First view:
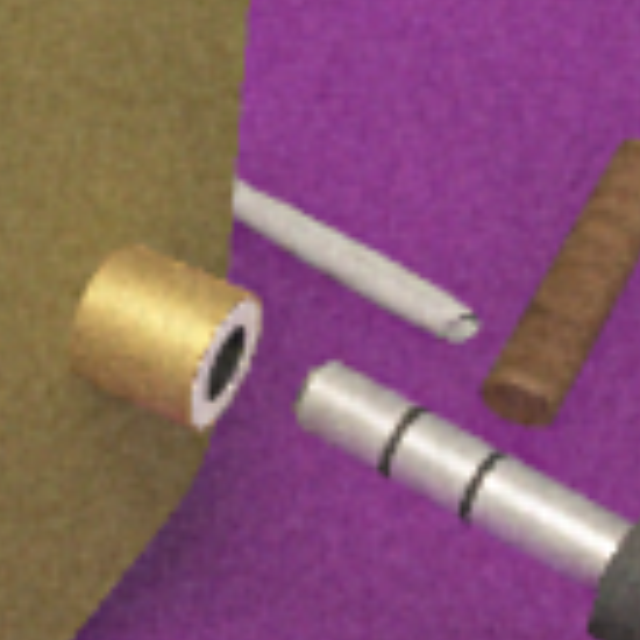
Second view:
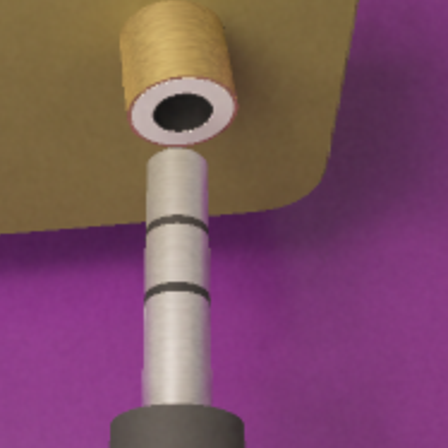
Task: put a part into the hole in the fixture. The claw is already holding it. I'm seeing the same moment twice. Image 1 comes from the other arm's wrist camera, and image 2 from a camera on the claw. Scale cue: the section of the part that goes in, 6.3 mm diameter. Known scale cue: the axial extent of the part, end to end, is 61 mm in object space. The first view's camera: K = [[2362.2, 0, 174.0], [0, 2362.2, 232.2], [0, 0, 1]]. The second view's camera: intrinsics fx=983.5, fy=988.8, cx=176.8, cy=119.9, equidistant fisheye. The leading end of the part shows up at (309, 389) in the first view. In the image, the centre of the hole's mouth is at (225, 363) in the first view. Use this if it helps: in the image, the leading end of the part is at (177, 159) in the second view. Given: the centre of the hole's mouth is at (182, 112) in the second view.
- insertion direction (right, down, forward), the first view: [-0.86, -0.37, 0.36]
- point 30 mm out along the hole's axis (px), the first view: (547, 507)
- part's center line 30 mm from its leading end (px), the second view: (177, 428)

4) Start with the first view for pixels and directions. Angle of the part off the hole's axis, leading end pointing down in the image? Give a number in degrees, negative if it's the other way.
-5

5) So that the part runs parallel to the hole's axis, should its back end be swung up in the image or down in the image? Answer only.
up
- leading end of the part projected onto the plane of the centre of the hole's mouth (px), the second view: (168, 96)
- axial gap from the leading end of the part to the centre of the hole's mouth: 8.8 mm
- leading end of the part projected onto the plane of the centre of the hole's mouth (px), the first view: (218, 349)

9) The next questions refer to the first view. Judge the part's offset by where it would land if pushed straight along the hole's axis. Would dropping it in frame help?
Yes
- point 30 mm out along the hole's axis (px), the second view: (217, 351)
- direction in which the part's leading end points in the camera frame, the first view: [-0.80, -0.43, 0.42]

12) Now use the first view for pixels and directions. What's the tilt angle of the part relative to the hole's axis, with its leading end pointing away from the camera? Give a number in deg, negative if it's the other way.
+4

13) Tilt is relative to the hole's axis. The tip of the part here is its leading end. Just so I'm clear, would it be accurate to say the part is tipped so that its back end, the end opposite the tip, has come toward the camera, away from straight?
Yes
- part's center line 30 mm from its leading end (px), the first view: (628, 567)

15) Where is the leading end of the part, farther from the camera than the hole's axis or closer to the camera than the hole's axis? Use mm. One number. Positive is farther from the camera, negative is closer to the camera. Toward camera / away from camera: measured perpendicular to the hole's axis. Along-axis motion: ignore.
-3.3

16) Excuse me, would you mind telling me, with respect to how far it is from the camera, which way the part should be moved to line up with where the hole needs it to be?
Farther from the camera

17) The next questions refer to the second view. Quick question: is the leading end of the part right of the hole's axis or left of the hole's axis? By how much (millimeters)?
left, 1.3 mm
